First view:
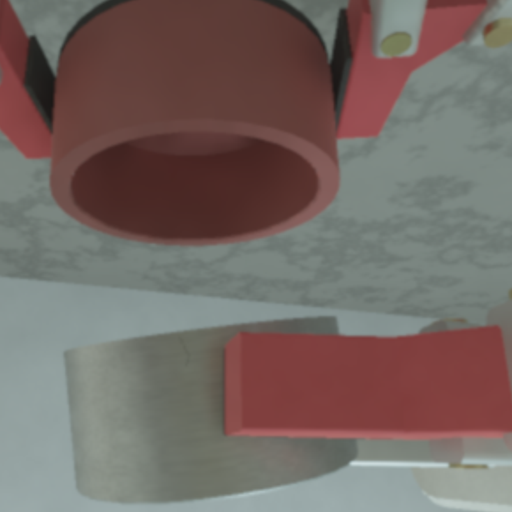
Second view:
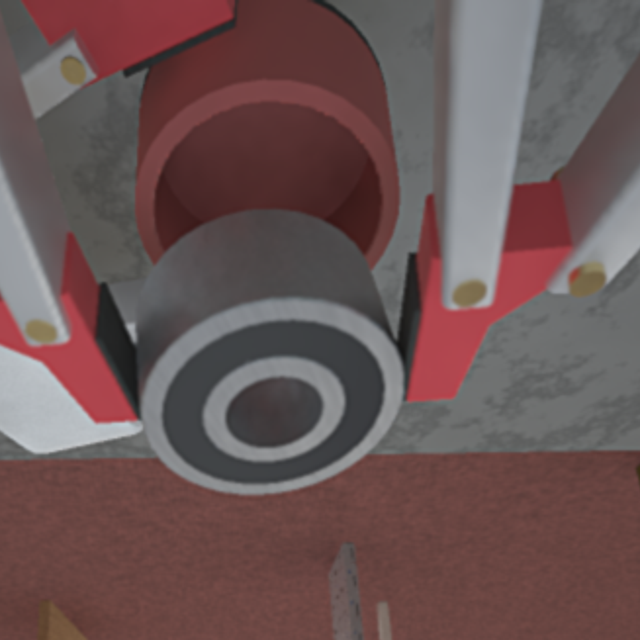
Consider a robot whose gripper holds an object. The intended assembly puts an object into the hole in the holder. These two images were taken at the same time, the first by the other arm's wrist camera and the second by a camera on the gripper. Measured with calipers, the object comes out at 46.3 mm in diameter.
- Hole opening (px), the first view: x=194, y=197
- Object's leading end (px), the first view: x=200, y=335
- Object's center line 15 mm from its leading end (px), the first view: x=211, y=424
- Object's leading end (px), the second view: x=257, y=330
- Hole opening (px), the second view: x=267, y=223
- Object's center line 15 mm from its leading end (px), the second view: x=268, y=386
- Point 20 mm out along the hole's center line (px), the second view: x=271, y=299
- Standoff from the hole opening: 27 mm
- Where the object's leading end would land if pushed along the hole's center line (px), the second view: x=253, y=224
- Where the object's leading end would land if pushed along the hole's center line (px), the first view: x=198, y=191

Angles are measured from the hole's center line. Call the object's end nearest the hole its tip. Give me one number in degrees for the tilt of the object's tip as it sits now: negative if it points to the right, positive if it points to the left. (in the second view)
+6°

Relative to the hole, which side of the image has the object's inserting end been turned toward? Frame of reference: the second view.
Left

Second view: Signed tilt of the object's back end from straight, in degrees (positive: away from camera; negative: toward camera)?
-8°

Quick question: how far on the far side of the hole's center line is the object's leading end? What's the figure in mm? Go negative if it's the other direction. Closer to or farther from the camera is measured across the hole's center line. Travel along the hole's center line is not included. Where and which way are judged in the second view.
0
